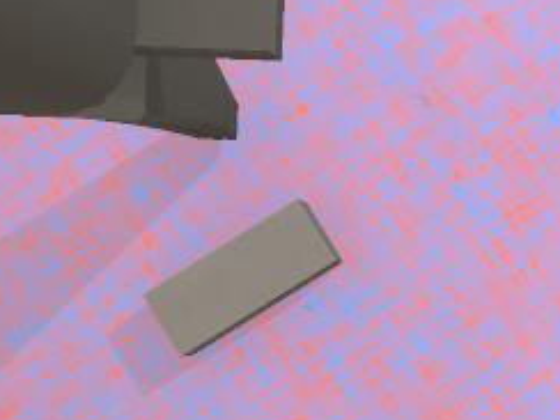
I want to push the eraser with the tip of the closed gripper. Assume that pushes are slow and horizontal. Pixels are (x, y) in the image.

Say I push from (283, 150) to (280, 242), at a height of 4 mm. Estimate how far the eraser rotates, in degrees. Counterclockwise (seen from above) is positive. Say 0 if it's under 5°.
-22

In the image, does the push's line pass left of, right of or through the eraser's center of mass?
Right of it

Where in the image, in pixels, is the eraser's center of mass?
(245, 278)

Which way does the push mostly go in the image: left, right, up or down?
down
